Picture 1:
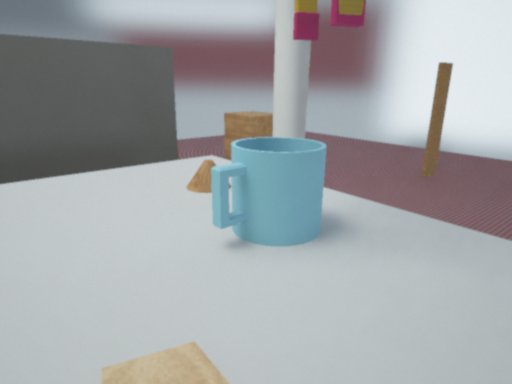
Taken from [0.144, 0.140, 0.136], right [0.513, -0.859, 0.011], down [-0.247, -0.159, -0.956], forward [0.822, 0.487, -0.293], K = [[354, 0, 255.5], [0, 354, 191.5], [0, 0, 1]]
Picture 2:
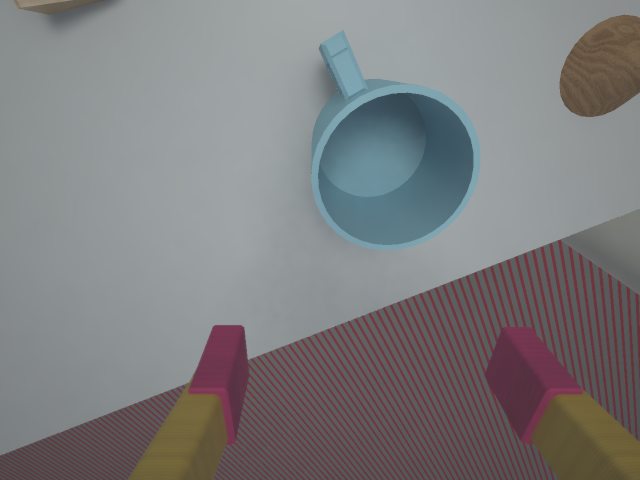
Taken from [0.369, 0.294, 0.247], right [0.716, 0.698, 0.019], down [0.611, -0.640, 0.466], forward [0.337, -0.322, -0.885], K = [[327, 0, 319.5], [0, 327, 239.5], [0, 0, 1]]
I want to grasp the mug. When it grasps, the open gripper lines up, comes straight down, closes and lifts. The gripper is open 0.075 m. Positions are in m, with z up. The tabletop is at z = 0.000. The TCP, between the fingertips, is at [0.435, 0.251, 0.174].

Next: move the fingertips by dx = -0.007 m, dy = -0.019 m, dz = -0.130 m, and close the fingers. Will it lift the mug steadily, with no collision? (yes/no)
no

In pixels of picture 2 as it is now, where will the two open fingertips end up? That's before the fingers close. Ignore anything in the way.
[255, 210] and [367, 212]
